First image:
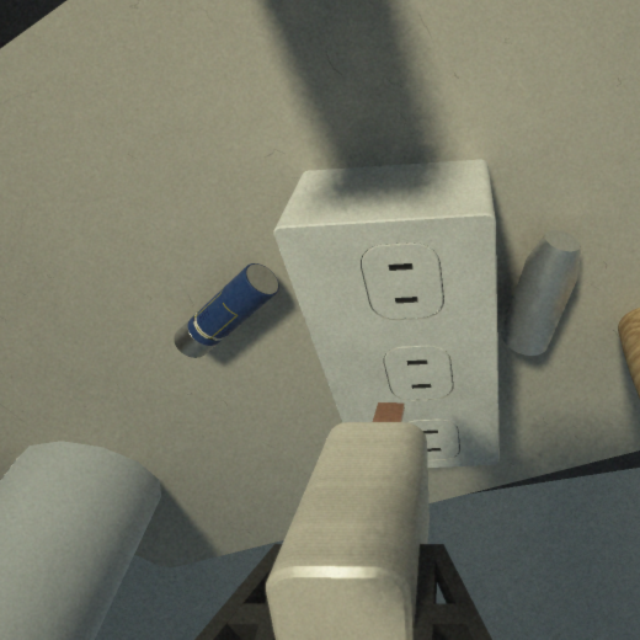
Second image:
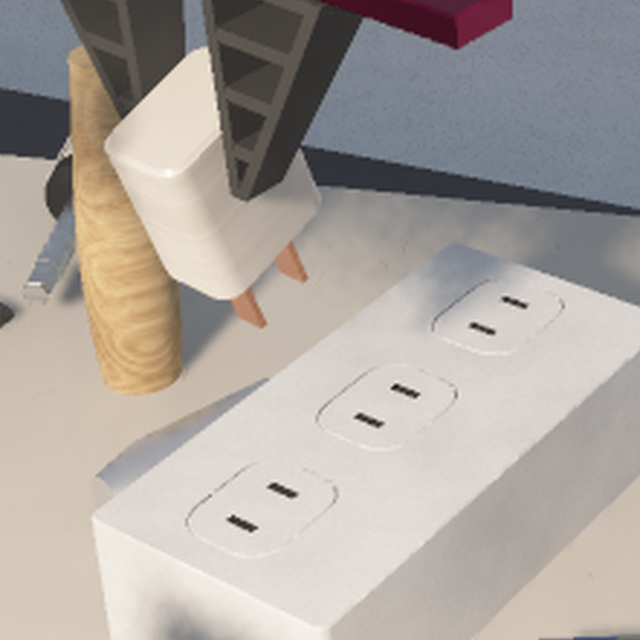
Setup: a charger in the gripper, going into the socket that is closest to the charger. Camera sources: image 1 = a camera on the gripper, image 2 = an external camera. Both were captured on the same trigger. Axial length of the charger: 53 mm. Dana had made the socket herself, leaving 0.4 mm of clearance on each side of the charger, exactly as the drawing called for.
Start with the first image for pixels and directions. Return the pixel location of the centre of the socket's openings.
(403, 284)
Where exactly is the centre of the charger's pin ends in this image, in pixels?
(392, 426)
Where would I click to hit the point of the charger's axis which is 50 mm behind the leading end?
(348, 624)
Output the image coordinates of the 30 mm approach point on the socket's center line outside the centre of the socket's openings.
(395, 356)
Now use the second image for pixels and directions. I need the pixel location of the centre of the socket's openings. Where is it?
(262, 507)
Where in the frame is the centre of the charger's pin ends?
(274, 299)
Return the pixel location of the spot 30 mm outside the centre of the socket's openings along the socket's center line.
(249, 385)
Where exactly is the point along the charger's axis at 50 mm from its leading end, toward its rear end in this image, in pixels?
(191, 121)
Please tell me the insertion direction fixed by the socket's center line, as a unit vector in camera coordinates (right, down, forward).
[0.05, 0.87, 0.50]
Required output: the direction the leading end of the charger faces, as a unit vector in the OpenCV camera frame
[0.25, 0.67, 0.70]
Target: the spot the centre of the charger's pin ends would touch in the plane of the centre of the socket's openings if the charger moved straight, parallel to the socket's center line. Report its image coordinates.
(293, 485)
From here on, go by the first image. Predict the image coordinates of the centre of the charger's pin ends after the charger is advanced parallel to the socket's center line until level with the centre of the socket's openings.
(405, 306)
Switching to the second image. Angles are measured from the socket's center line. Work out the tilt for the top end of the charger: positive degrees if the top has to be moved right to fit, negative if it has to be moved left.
+14°
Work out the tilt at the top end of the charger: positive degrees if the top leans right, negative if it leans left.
-14°
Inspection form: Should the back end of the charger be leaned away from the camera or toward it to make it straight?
The back end should be leaned 14° away from the camera.
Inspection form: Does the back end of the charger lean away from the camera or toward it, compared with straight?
The back end leans 14° toward the camera.
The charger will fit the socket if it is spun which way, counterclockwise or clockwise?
counterclockwise
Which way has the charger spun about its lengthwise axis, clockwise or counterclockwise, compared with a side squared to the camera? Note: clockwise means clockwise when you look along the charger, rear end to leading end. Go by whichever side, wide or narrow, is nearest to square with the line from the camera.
counterclockwise
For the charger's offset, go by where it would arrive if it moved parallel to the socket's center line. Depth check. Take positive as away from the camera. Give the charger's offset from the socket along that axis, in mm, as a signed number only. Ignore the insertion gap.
+5.9
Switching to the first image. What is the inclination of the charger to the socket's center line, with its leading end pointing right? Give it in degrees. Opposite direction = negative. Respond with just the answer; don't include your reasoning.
4
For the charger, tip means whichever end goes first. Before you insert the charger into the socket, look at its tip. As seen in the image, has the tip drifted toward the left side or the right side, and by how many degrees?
The right side, 4 degrees
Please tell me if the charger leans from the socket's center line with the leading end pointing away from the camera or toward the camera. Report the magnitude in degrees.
away, 19°
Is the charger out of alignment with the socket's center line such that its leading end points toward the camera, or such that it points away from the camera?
away
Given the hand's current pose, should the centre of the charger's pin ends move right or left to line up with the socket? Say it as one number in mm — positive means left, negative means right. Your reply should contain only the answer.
1.3
